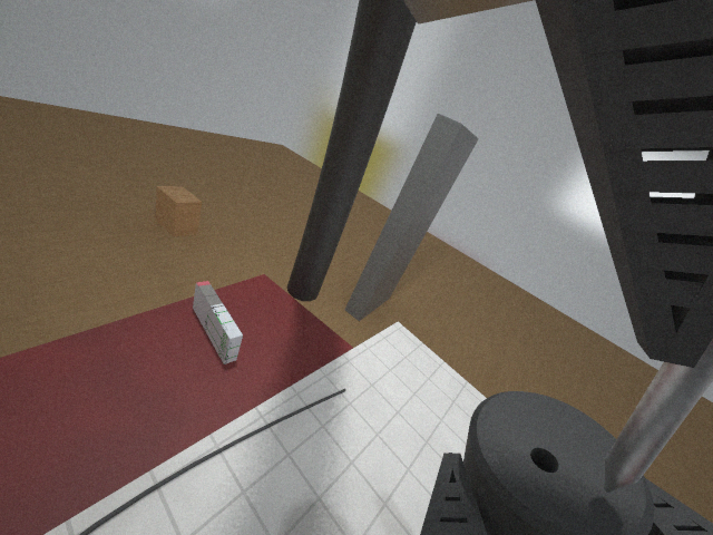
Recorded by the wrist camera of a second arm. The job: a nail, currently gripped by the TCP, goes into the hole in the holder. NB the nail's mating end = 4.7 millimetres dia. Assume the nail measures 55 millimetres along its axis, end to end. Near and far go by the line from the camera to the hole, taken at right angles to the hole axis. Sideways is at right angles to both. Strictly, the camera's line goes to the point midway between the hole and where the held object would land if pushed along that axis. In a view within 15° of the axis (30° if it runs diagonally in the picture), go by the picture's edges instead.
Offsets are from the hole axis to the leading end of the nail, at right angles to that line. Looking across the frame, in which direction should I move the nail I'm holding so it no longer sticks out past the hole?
To the left.

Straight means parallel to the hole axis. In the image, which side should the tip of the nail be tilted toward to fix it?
Right

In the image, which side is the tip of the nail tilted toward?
Left
